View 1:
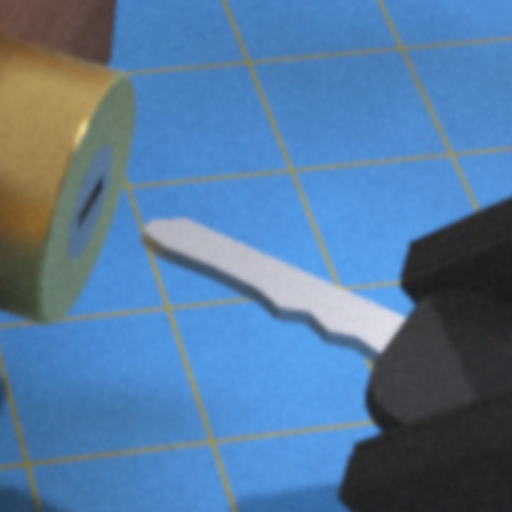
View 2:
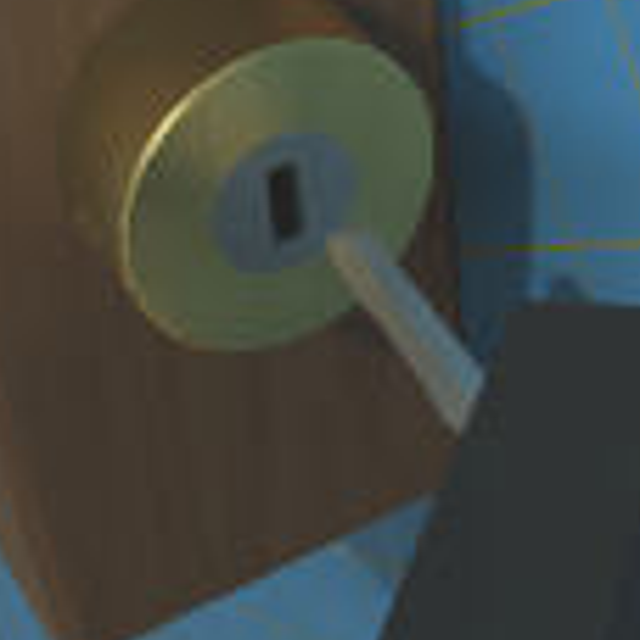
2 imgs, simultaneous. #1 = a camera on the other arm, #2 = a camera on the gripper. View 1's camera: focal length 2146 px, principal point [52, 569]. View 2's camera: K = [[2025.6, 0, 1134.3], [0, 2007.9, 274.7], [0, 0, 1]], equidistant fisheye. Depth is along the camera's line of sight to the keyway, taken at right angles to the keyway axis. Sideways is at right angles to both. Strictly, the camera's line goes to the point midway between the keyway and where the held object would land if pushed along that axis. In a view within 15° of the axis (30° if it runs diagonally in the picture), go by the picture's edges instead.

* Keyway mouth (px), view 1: [90, 202]
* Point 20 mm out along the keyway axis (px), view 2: [416, 347]

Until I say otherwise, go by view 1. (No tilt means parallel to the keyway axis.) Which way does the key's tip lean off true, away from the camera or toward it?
Away

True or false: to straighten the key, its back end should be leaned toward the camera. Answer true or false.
false
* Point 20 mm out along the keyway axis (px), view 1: [276, 261]
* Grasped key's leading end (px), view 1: [146, 231]
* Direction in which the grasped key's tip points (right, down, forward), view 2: [-0.68, -0.63, 0.39]
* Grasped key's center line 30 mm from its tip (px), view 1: [412, 353]
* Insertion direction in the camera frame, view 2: [-0.71, -0.51, 0.49]

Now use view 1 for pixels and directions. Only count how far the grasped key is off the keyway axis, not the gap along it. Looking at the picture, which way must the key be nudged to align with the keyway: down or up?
Up
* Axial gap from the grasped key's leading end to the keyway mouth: 6.3 mm
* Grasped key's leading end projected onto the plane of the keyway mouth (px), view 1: [88, 213]

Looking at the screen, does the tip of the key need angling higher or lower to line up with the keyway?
Lower

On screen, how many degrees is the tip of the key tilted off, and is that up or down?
6°, up
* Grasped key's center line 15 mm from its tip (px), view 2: [444, 375]
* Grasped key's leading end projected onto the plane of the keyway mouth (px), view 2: [301, 197]
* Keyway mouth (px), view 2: [285, 202]
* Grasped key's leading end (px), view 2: [340, 239]
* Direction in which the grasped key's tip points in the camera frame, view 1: [-0.85, -0.44, 0.28]
